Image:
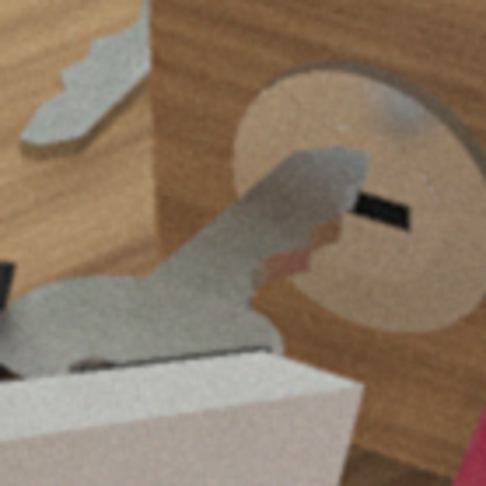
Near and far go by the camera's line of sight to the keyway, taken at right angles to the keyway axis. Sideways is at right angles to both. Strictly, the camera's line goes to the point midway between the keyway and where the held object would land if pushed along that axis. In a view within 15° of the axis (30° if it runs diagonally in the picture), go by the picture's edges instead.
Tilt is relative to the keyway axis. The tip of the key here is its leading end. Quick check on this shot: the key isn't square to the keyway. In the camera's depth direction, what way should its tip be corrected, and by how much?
Toward the camera, 14°

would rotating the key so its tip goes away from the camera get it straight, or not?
no

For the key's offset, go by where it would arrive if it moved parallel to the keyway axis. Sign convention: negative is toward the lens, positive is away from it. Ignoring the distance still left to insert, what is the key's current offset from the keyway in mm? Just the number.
-5.6

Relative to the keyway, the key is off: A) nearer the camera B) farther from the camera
A
